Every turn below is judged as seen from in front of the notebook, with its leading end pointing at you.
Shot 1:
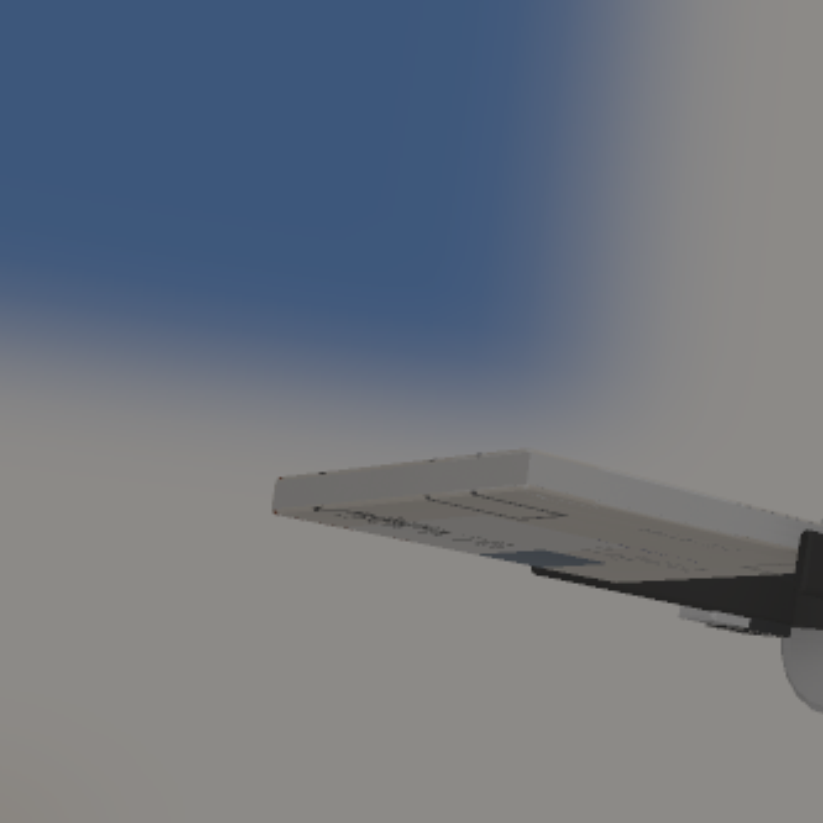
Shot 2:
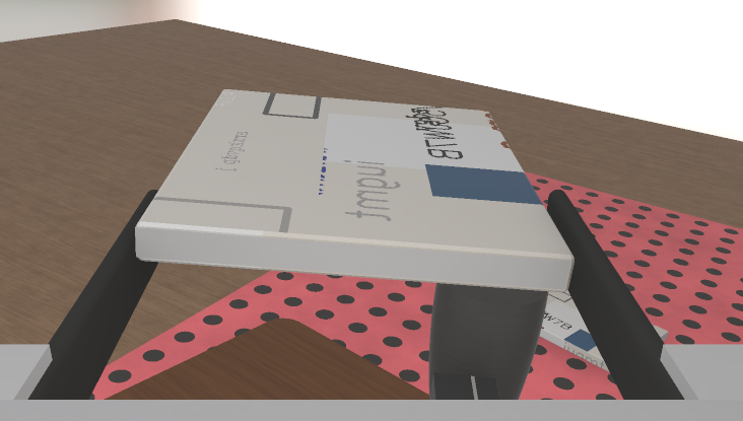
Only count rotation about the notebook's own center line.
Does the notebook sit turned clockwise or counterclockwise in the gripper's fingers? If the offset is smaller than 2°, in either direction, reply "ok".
counterclockwise

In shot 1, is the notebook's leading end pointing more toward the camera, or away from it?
toward

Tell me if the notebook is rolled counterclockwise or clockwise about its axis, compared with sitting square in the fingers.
counterclockwise
